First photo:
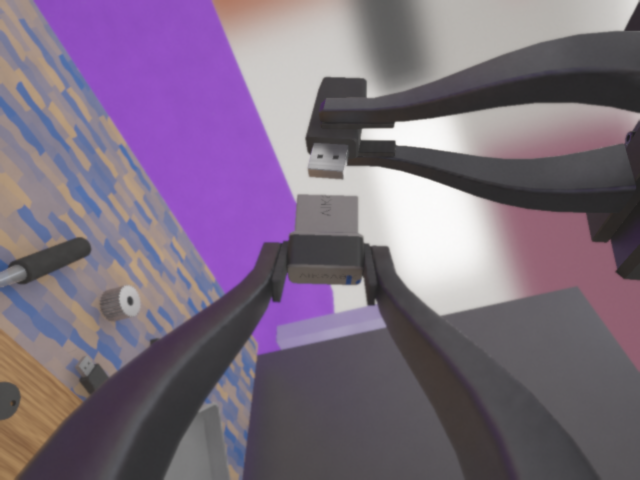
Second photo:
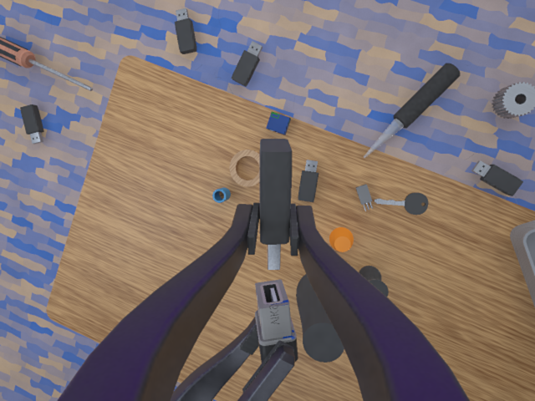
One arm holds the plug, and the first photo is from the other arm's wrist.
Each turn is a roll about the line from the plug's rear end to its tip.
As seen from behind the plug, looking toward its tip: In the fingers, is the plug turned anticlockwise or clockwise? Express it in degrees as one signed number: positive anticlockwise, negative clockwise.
+4
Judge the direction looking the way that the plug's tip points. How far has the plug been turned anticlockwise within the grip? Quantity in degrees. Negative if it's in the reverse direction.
+4
